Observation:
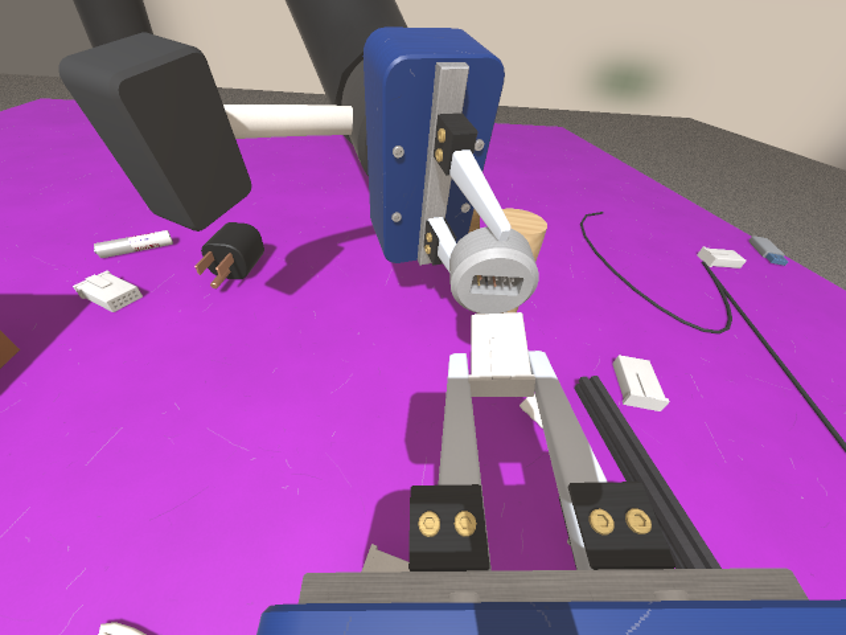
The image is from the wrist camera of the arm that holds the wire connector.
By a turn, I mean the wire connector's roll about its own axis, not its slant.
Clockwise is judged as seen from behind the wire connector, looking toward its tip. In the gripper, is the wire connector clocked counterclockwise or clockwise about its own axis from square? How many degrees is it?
Counterclockwise, 7 deg
